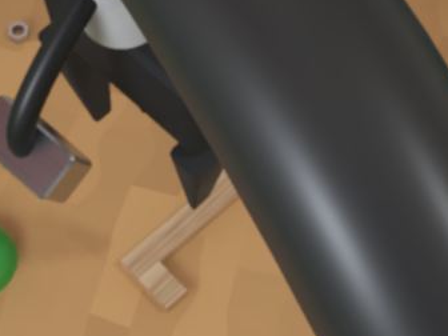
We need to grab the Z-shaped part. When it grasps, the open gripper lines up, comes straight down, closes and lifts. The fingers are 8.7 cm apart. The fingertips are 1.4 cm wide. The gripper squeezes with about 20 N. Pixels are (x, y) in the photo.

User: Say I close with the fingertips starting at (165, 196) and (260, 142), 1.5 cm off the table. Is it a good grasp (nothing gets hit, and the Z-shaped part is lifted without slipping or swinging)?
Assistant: No
